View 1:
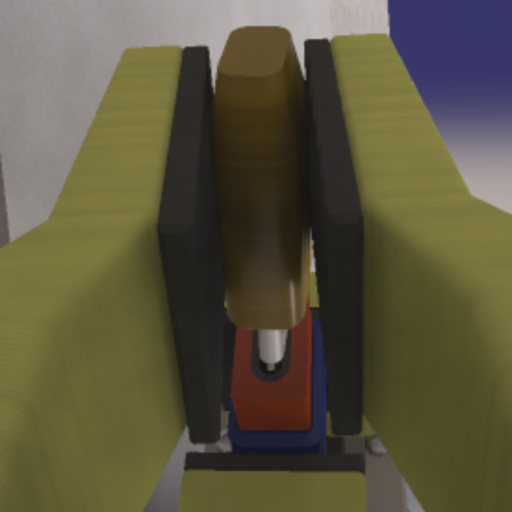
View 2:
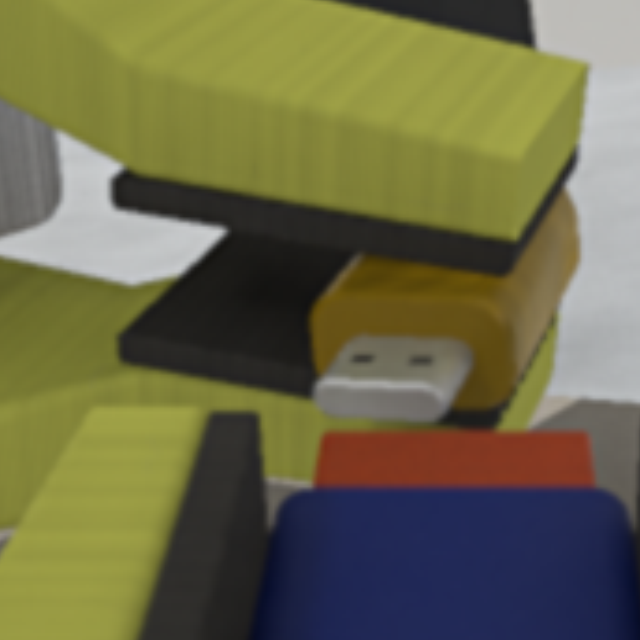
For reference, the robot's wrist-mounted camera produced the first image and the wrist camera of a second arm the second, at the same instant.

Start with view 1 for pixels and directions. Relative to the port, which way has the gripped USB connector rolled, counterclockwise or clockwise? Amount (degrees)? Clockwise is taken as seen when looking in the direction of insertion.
Clockwise, 4°
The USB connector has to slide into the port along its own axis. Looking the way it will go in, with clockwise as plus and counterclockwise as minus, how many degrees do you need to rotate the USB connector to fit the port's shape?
-4°
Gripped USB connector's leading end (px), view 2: (377, 402)
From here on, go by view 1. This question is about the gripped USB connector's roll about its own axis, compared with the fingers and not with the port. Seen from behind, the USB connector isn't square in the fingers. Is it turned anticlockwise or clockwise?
clockwise
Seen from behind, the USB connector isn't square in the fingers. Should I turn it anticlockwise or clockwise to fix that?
anticlockwise
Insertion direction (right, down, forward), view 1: [0.07, 0.71, 0.70]
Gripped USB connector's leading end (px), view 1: (275, 335)
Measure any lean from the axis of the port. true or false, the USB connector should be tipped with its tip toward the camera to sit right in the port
false
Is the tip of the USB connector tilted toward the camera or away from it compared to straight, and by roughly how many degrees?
Toward the camera, 14°
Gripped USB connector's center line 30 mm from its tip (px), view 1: (258, 90)
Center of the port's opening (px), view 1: (271, 341)
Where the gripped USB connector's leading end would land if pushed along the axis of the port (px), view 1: (281, 378)
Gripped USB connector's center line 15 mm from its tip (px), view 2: (443, 305)
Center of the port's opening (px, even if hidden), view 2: (456, 501)
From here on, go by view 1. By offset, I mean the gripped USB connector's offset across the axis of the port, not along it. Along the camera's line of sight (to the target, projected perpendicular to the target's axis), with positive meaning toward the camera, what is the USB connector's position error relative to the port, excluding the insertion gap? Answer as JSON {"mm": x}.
{"mm": 4.9}
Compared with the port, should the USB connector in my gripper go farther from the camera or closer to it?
It should go farther from the camera.
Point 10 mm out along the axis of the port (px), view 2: (458, 420)
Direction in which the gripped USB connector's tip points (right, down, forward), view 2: [-0.24, 0.53, -0.82]
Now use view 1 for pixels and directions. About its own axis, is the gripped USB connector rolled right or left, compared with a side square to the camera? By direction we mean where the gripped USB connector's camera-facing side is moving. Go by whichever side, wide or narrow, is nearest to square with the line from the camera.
Left
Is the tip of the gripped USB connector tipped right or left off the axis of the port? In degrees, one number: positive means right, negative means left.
-3
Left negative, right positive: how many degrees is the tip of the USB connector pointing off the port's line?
-3°
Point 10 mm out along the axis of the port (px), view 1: (264, 294)
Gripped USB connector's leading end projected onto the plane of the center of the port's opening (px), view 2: (368, 479)
